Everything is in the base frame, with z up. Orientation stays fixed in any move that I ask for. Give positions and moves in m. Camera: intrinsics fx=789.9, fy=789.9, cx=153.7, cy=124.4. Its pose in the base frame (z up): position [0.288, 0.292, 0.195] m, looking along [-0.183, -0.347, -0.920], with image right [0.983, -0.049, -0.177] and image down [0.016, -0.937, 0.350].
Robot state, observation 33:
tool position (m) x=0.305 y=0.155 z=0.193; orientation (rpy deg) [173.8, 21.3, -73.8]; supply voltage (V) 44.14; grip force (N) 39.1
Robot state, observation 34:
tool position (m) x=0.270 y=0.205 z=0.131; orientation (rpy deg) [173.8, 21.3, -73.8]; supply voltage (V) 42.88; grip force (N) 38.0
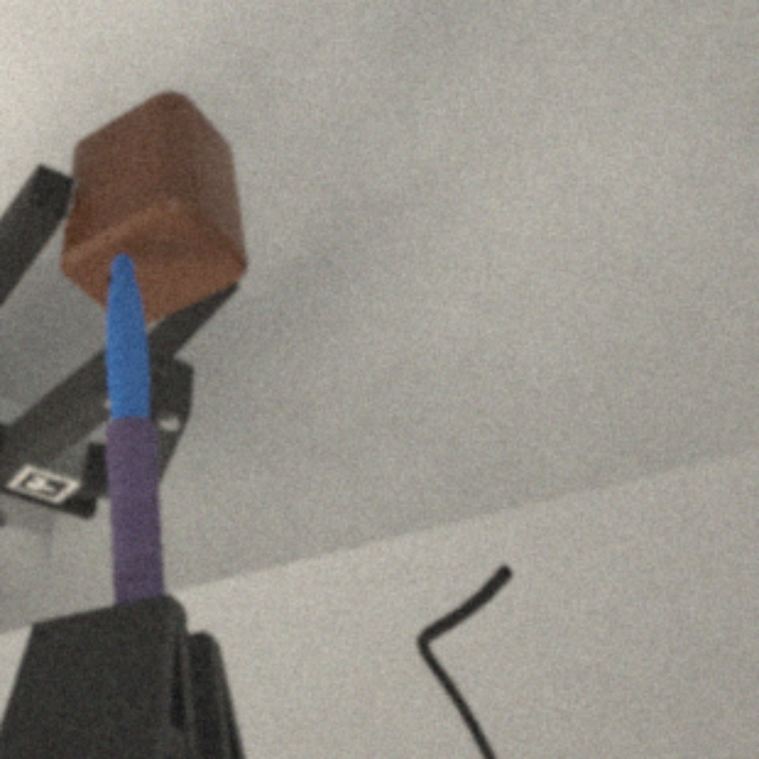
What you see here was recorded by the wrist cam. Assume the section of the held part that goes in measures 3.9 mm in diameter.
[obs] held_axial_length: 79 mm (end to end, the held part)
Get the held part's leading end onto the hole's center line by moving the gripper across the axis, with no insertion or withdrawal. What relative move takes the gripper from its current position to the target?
x=-0.002 y=-0.007 z=-0.002
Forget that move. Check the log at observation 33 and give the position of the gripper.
x=0.305 y=0.155 z=0.193
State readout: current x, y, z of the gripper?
x=0.270 y=0.205 z=0.131
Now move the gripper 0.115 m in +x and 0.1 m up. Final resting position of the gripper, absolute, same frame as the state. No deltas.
x=0.385 y=0.205 z=0.231
